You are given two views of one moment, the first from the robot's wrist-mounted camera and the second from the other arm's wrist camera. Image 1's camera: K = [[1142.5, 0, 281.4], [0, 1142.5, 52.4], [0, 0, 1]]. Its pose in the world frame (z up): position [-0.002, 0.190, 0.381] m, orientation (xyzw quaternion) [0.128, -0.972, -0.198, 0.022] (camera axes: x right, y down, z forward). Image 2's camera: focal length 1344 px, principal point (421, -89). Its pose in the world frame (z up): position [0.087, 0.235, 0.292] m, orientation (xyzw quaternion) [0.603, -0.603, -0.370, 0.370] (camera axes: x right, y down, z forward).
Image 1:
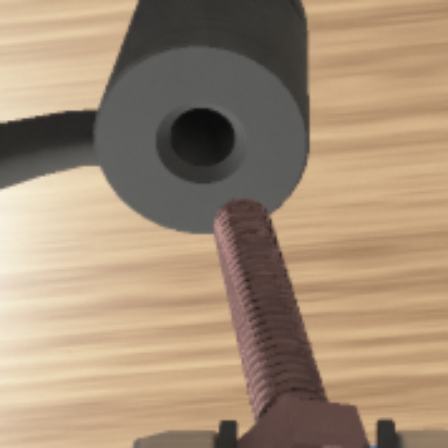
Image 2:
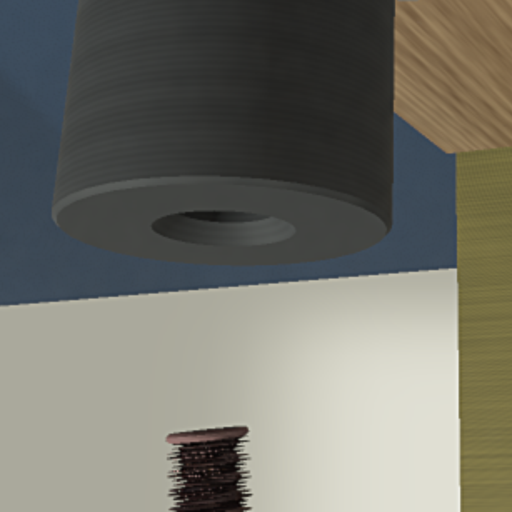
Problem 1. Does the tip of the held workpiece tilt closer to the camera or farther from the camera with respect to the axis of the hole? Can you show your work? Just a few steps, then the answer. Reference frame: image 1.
Tip at (241, 223)
30 mm back along its center line: (290, 408)
If it were straight, that would be at (223, 429)
The difference has a component of 23.9 px closer to the camera
At about 10.45 px/mm, that's 23.9 / 10.45 = 2.3 mm
Its back end leans asin(2.3 / 30) = 4° that way, so its tip points farther from the camera
So: farther

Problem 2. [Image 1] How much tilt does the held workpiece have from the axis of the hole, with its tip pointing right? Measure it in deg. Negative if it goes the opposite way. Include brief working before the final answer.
Tip at (241, 223)
30 mm back along its center line: (290, 408)
If it were straight, that would be at (223, 429)
The difference has a component of 63.7 px right
At about 13.07 px/mm, that's 63.7 / 13.07 = 4.9 mm
Its back end leans asin(4.9 / 30) = 9° that way, so its tip points left
So: -9

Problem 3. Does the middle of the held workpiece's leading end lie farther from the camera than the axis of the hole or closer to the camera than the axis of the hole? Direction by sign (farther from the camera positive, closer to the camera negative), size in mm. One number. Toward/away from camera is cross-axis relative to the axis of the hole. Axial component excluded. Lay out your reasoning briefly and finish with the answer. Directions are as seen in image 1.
Image 1: tip at (241, 223), hole at (201, 143)
Image 2: tip at (207, 430), hole at (223, 229)
Let g be the gap along the axis, d the offset away from image 1's camera, and s the offset to the right in image 1
s ≈ 5.2 mm
In image 1 it looks 7.2 mm out along the axis: 0.47 g + 0.88 d - 0.04 s = 7.2
In image 2 it looks 13.7 mm out along the axis: 0.97 g + 0.06 d + 0.23 s = 13.7
Solving: g = 12.8 mm, d = 1.6 mm
So: +1.6
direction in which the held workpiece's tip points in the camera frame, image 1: [-0.16, -0.33, 0.93]
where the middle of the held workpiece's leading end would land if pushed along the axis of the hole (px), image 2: (219, 247)
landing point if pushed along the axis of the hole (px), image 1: (246, 162)

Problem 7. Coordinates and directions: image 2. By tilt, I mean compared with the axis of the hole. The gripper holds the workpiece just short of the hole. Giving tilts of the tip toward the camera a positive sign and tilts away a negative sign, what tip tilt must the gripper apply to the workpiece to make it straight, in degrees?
-8°

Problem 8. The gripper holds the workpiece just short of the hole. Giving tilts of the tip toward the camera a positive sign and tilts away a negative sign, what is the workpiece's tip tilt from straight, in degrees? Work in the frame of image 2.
+8°
